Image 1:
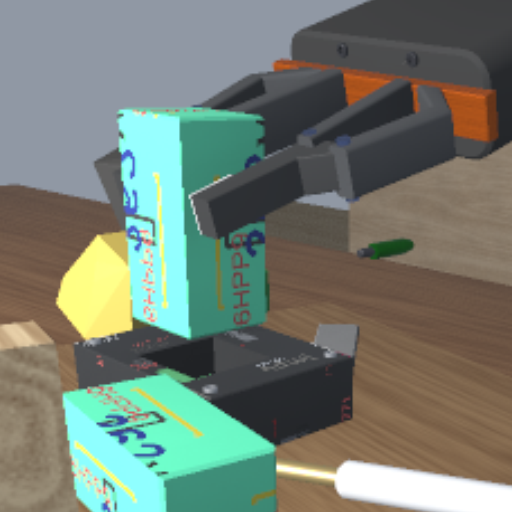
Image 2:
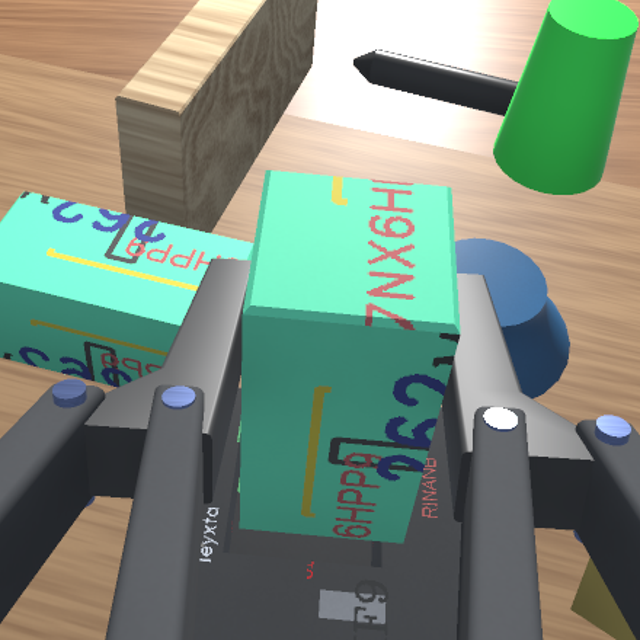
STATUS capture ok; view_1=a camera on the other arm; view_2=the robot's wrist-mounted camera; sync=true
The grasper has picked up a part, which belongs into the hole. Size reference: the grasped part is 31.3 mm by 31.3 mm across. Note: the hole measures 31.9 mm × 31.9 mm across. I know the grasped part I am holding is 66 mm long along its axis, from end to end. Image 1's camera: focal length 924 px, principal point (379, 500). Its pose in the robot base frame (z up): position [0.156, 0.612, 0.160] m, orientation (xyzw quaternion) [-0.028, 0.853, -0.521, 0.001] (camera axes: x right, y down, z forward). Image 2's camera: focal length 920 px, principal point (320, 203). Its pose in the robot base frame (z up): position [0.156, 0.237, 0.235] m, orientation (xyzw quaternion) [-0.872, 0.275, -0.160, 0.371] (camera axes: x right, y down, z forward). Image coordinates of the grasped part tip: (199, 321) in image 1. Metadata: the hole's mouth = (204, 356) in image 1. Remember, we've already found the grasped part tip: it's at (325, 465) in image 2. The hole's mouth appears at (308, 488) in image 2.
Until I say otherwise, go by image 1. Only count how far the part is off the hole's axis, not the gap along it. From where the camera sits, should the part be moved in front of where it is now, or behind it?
in front
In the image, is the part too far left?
Yes
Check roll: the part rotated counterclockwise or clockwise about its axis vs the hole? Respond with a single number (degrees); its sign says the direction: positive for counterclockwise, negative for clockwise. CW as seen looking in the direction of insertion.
0
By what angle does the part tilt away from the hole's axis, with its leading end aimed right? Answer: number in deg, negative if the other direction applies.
-1
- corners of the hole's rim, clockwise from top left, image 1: (137, 355), (213, 336), (271, 357), (194, 379)
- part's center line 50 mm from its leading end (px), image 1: (193, 166)
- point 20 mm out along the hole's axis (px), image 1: (200, 298)
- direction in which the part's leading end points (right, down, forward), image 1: [-0.05, 0.89, 0.45]
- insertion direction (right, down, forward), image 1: [-0.03, 0.89, 0.46]
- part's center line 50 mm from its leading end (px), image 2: (347, 306)
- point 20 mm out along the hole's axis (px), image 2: (314, 435)
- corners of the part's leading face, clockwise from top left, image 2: (261, 398), (397, 411), (397, 540), (245, 526)
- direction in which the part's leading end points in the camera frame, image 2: [-0.07, 0.72, 0.69]
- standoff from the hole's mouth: 11.3 mm
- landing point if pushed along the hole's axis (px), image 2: (321, 494)
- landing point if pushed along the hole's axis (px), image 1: (201, 353)
